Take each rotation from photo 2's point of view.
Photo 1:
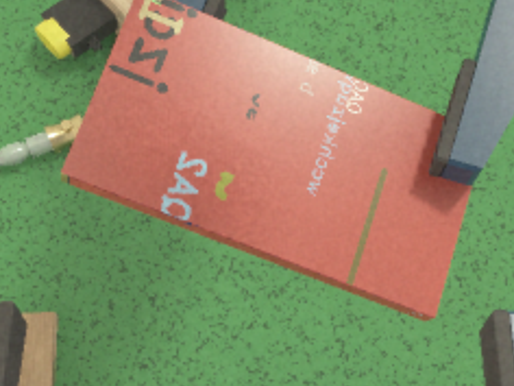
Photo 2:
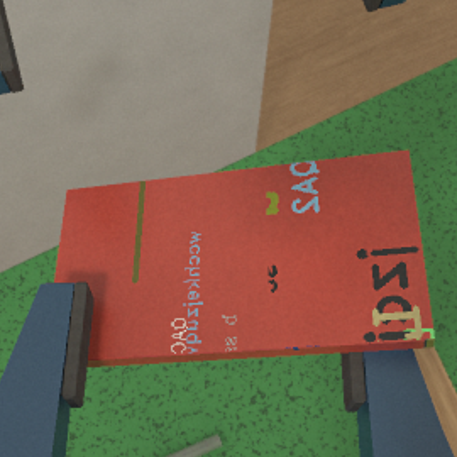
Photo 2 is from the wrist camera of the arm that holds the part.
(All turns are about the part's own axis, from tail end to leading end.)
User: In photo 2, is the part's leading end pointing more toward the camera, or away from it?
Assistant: Away
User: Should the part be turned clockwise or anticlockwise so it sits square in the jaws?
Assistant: Clockwise
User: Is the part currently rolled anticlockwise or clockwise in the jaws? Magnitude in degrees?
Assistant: Anticlockwise, 13.7°
